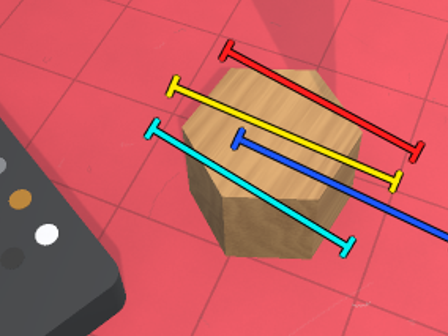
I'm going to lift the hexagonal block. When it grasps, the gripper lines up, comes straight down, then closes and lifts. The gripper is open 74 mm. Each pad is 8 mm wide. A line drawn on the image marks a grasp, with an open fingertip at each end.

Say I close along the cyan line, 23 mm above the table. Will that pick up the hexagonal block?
Yes.
